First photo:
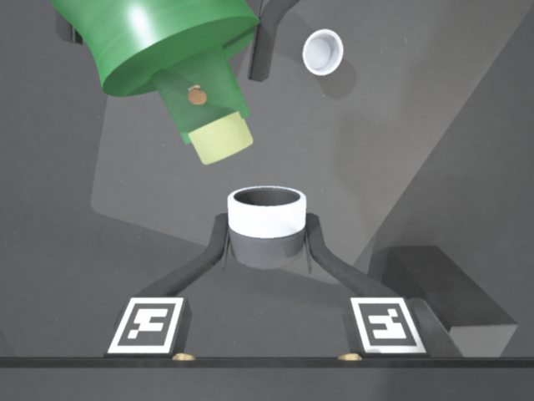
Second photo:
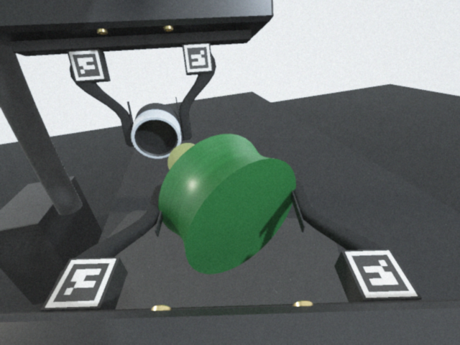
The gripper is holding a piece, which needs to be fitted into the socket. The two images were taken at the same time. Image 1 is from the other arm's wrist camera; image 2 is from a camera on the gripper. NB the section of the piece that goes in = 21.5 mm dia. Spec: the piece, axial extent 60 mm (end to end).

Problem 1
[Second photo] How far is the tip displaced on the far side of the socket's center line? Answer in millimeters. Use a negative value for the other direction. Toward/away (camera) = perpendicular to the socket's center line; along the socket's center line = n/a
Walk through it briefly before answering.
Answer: The second photo: tip at (184, 159), socket at (156, 138)
The first photo: tip at (228, 153), socket at (267, 195)
Let g be the gap along the axis, d the offset away from the second photo's camera, and s the offset to the right in the second photo
s ≈ 15.9 mm
In the second photo it looks 10.1 mm out along the axis: 0.48 g + 0.87 d - 0.1 s = 10.1
In the first photo it looks 16.6 mm out along the axis: 0.96 g + 0.28 d + 0.04 s = 16.6
Solving: g = 15.1 mm, d = 5.1 mm
=> 5.1
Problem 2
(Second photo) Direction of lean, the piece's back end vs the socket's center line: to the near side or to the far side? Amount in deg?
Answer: Near side, 5°
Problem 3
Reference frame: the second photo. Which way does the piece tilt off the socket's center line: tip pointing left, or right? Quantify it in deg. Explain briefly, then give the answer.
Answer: Tip at (184, 159)
50 mm back along its center line: (233, 206)
If it were straight, that would be at (190, 222)
The difference has a component of 43.2 px right
At about 2.25 px/mm, that's 43.2 / 2.25 = 19.2 mm
Its back end leans asin(19.2 / 50) = 23° that way, so its tip points left
=> Left, 23°
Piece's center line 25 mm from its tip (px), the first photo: (198, 89)
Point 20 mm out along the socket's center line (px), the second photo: (155, 156)
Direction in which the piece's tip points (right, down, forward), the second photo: [-0.58, -0.47, 0.67]
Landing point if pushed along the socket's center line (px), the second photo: (182, 146)
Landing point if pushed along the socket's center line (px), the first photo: (230, 190)
